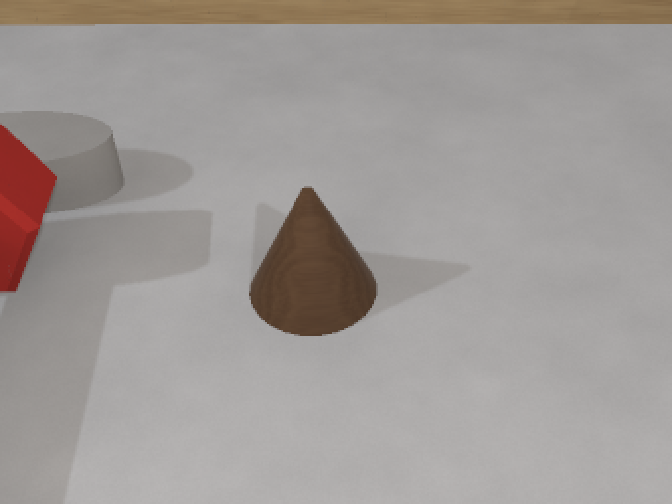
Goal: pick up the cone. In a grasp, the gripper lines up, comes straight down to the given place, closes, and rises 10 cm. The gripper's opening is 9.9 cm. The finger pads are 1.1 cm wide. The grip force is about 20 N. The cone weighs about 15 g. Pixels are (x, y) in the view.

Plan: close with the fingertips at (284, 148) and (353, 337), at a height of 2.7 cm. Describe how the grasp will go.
It's held firmly, and lifts cleanly.
